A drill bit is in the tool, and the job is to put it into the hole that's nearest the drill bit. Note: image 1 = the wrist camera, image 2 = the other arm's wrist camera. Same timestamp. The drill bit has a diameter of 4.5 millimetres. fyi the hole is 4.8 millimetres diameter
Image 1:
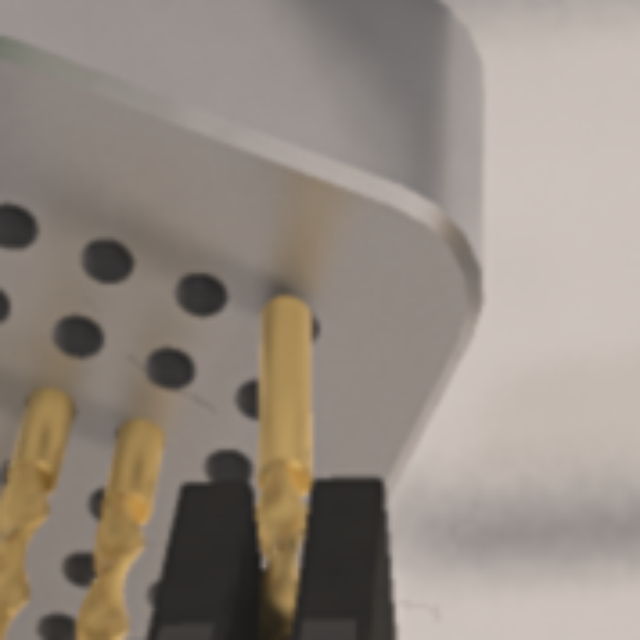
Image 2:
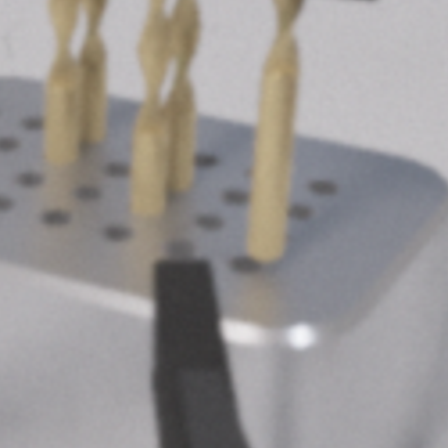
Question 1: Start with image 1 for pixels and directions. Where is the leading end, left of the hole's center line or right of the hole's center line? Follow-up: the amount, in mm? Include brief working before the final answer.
Leading end at (285, 315), hole at (293, 328)
Gap along the axis ≈ 1.4 mm
Pushed straight in, it lands at (286, 306)
Its miss has a component of 9.0 px left
Scale that way ≈ 11.04 px/mm
Offset = 9.0 / 11.04 = 0.8 mm
=> Left, 0.8 mm
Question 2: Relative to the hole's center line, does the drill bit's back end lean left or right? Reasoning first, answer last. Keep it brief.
Leading end at (285, 315)
30 mm back along its center line: (284, 521)
If it were straight, that would be at (259, 522)
The difference has a component of 25.2 px right
At about 12.52 px/mm, that's 25.2 / 12.52 = 2.0 mm
Its back end leans asin(2.0 / 30) = 4° that way, so its leading end points left
=> Right
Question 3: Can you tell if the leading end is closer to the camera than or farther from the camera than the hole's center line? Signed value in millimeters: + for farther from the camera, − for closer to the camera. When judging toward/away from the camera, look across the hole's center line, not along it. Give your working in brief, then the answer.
Image 1: leading end at (285, 315), hole at (293, 328)
Image 2: leading end at (264, 253), hole at (244, 264)
Let g be the gap along the axis, d the offset away from image 1's camera, and s the offset to the right in image 1
s ≈ -0.8 mm
In image 1 it looks -1.1 mm out along the axis: 0.56 g + 0.83 d = -1.1
In image 2 it looks 1.5 mm out along the axis: 0.89 g + 0.05 d - 0.44 s = 1.5
Solving: g = 1.4 mm, d = -2.3 mm
=> -2.3
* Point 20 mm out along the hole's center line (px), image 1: (277, 460)
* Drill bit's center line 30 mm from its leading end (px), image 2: (285, 24)
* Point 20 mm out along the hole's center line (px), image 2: (256, 112)
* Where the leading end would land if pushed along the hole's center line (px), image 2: (263, 264)
